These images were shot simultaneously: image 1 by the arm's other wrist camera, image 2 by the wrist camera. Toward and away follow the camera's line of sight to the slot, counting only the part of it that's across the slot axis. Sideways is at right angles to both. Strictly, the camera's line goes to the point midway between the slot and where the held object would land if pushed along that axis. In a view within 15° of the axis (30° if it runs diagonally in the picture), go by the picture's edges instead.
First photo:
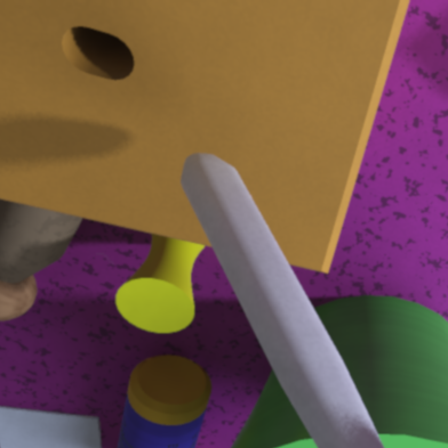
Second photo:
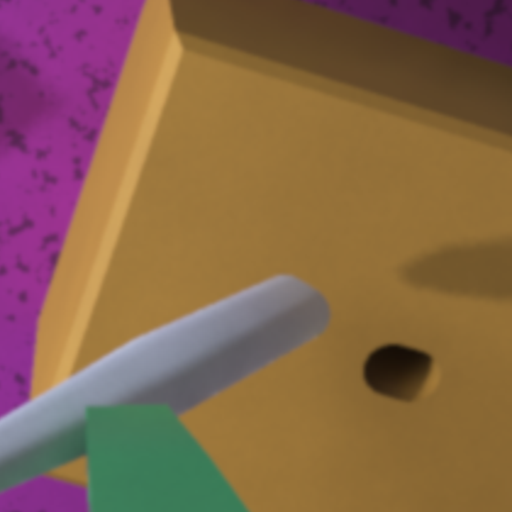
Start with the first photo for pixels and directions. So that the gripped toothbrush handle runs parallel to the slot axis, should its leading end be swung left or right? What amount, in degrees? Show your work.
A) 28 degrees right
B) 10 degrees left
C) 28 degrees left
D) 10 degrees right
Leading end at (201, 163)
50 mm back along its center line: (328, 403)
If it were straight, that would be at (123, 398)
The difference has a component of 192.0 px right
At about 8.25 px/mm, that's 192.0 / 8.25 = 23.3 mm
Its rear end leans asin(23.3 / 50) = 28° that way, so its leading end points left
Answer: A

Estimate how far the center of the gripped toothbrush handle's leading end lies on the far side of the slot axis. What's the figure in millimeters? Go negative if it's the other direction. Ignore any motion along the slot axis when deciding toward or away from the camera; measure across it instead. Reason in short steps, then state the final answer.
The first photo: leading end at (201, 163), slot at (98, 53)
The second photo: leading end at (306, 301), slot at (401, 373)
Let g be the gap along the axis, d the offset away from the first photo's camera, and s the offset to the right in the first photo
s ≈ 19.4 mm
In the first photo it looks 5.4 mm out along the axis: 0.52 g + 0.85 d - 0.12 s = 5.4
In the second photo it looks -12.3 mm out along the axis: 0.45 g - 0.48 d - 0.75 s = -12.3
Solving: g = 8.9 mm, d = 3.7 mm
Answer: 3.7

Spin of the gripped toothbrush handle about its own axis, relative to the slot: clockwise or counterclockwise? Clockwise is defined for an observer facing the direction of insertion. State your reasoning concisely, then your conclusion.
Across its leading end, its midline runs from (184, 161) to (217, 164)
Matched to the slot, that would run from (184, 163) to (218, 162)
So it's rolled about 7° clockwise
Answer: clockwise

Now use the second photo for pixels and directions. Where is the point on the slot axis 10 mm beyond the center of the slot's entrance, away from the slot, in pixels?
(415, 406)

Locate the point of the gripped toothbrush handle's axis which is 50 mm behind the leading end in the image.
(135, 388)

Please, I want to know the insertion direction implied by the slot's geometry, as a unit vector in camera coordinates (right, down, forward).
[0.04, -0.35, 0.94]

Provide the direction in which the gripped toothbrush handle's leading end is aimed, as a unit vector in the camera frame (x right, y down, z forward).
[0.48, -0.14, 0.87]

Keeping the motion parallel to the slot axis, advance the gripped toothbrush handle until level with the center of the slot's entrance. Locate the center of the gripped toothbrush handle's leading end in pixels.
(298, 275)

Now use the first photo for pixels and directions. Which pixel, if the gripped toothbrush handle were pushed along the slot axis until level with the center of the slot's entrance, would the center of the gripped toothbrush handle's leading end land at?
(210, 135)
